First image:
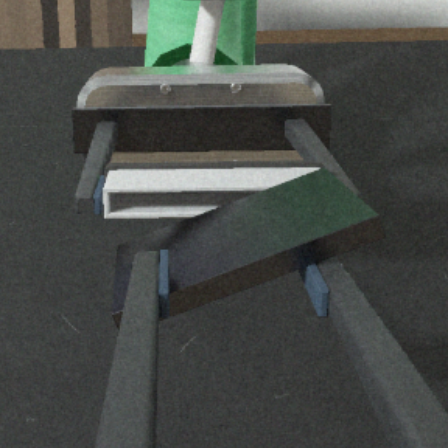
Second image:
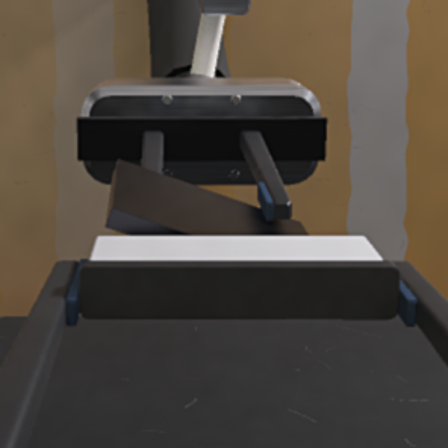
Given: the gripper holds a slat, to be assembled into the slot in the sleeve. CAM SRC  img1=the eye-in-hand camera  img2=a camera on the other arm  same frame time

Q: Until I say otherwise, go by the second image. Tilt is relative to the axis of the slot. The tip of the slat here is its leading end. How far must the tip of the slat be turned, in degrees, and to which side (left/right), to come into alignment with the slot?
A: 2 degrees, left
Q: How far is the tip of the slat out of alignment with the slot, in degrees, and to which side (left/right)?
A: 2 degrees, right
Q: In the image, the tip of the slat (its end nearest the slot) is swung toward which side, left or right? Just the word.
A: right
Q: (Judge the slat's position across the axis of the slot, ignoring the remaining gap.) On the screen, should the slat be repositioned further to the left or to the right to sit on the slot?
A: It should be repositioned further to the right.
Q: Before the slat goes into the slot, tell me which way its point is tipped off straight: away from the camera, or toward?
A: Away
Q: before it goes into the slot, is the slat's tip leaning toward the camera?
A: no
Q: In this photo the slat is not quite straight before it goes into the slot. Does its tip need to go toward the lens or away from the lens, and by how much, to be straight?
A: Toward the lens, 2°
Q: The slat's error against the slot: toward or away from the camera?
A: Away
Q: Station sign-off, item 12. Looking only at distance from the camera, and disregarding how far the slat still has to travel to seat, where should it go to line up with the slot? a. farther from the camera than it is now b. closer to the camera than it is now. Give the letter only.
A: b
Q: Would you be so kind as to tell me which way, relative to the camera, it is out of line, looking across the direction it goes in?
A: Away from the camera
